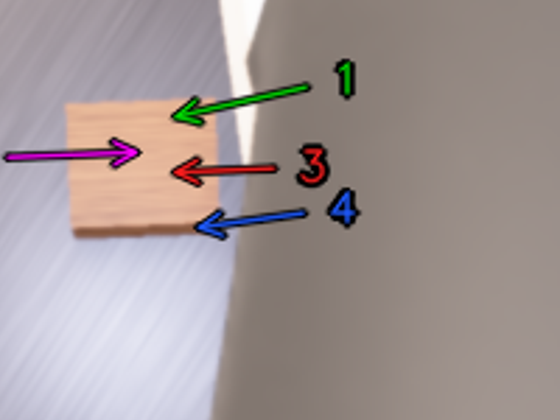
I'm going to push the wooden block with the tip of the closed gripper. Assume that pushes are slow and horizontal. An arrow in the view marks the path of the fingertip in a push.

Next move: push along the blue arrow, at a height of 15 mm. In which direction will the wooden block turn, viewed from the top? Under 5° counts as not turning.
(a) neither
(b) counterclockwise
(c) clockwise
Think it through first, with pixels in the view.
The push goes from (303, 213) to (199, 227).
In the view, it goes mostly left.
The center of mass is at (142, 171).
The push's line passes below the center of mass.
Pushing left, below the center of mass, turns it clockwise.
Answer: c
